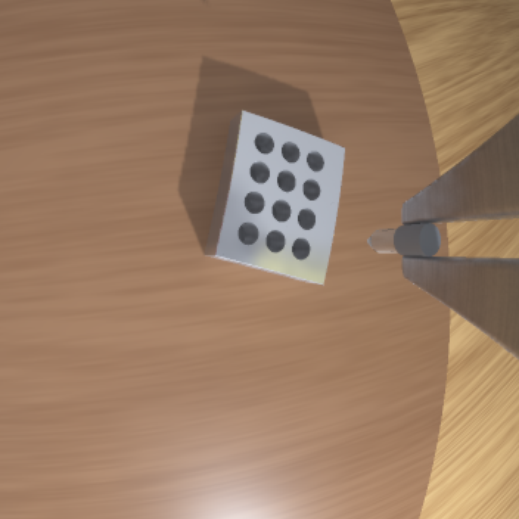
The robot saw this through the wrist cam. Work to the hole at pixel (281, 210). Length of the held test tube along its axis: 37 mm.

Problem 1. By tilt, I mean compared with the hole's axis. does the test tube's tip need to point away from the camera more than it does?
no
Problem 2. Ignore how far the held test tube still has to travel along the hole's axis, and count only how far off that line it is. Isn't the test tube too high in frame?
No
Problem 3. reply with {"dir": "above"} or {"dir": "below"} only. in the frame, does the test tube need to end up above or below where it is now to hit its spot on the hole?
{"dir": "above"}
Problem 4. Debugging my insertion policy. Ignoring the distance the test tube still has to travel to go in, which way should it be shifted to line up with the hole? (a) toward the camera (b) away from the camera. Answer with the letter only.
a
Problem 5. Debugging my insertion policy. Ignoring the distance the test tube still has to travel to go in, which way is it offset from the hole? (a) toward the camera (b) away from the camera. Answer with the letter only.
b
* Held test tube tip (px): (369, 241)
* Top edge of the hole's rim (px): (280, 199)
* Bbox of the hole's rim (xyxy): [271, 199, 291, 222]
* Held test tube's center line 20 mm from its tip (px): (399, 240)
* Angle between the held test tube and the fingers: 9 degrees
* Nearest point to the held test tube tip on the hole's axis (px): (332, 201)
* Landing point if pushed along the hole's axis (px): (314, 242)
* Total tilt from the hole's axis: 5 degrees
